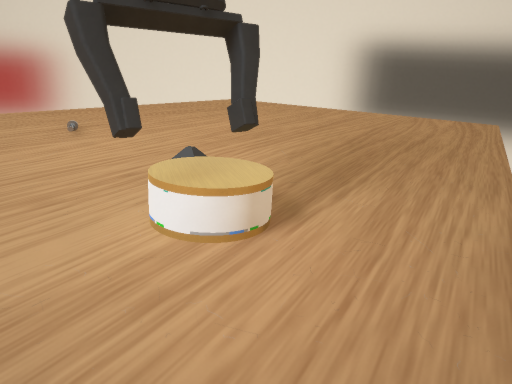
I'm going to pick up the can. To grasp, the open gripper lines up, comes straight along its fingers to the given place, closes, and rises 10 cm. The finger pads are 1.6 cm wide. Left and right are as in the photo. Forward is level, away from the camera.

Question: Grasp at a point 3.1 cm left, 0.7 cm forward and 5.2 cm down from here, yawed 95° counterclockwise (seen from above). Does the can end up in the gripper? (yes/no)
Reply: no
